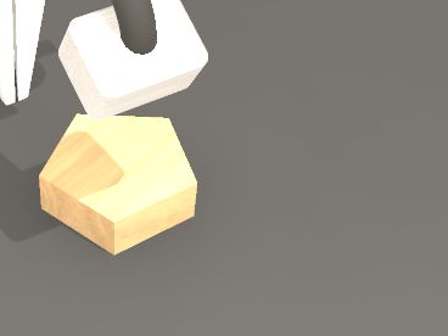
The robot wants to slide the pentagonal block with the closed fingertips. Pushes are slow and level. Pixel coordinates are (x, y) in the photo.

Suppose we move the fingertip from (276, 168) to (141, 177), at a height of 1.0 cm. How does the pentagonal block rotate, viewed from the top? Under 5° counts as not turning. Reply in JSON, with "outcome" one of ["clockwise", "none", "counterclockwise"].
{"outcome": "none"}
